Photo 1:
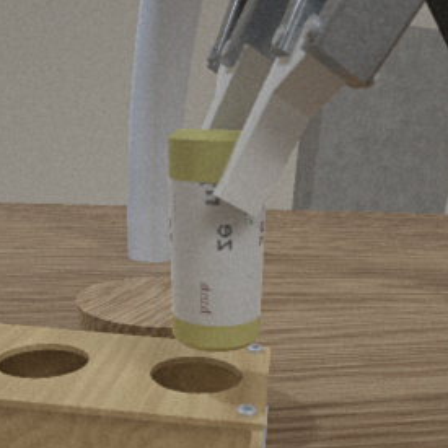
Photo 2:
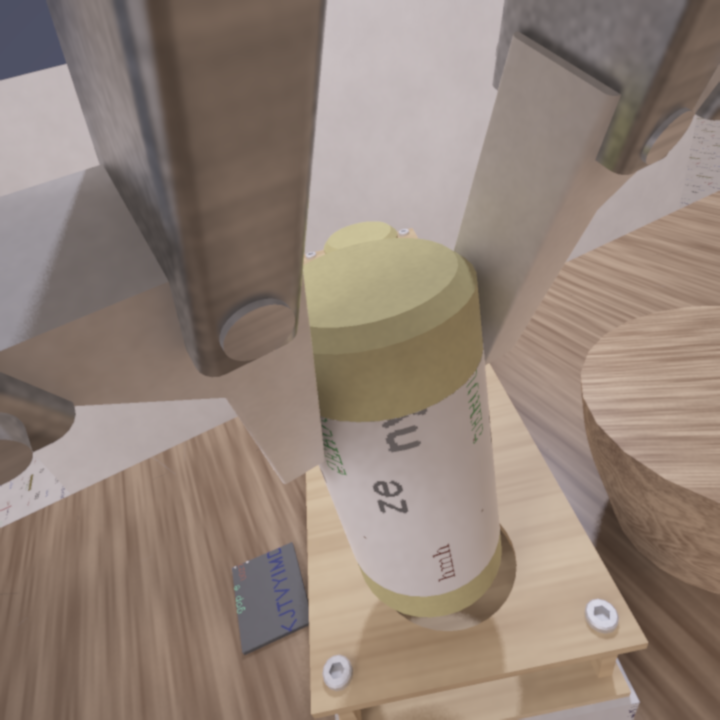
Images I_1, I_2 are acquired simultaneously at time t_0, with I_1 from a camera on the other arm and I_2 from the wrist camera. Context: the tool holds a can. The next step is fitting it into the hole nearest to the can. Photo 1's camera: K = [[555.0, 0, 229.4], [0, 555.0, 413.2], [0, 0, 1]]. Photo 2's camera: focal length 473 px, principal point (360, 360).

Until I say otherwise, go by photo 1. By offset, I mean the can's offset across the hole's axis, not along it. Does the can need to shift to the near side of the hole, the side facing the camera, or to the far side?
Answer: far
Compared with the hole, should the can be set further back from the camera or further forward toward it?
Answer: Further back
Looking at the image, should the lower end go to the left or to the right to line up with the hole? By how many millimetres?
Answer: Left, 6 mm
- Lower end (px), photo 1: (216, 338)
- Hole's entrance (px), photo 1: (196, 373)
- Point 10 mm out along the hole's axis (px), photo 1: (197, 345)
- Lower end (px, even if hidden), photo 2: (429, 550)
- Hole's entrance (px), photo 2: (443, 557)
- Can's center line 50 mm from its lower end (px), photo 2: (376, 332)
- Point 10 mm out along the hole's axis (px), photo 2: (438, 530)
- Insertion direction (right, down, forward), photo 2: [0.21, 0.78, 0.58]
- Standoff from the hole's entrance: 14 mm
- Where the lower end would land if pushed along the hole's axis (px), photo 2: (437, 587)
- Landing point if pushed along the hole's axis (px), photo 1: (214, 379)
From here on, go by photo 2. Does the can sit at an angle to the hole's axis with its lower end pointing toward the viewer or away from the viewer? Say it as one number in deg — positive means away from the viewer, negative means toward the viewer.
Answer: -1.9
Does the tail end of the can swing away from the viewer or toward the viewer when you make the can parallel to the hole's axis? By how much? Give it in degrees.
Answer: Toward, 1.9°
